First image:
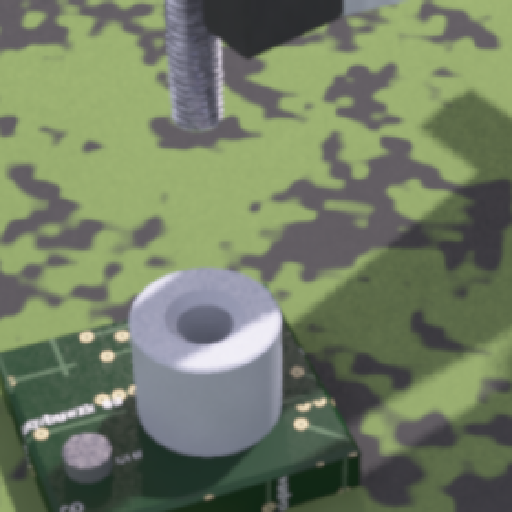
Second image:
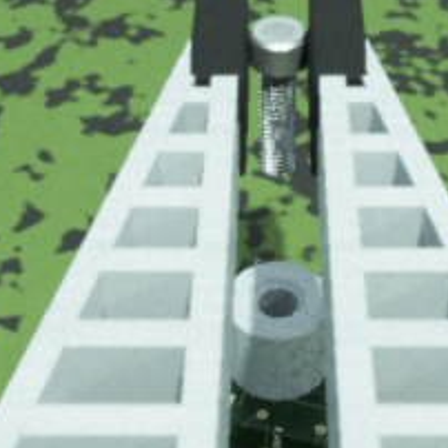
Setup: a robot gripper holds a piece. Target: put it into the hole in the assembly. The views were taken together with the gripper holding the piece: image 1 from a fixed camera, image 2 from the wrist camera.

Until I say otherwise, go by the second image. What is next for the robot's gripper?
It's lined up and straight, so push it straight in.
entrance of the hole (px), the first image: (204, 316)
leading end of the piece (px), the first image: (197, 117)
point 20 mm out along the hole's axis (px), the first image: (198, 194)
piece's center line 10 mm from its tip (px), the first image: (193, 42)
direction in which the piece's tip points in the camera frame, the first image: [-0.03, 0.67, 0.74]
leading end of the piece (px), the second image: (277, 166)
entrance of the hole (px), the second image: (278, 297)
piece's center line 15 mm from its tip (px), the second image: (278, 93)
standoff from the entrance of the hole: 31 mm
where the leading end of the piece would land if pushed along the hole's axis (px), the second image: (277, 299)
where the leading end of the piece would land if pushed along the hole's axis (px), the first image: (208, 315)

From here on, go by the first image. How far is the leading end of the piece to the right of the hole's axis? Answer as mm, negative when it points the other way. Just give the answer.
0
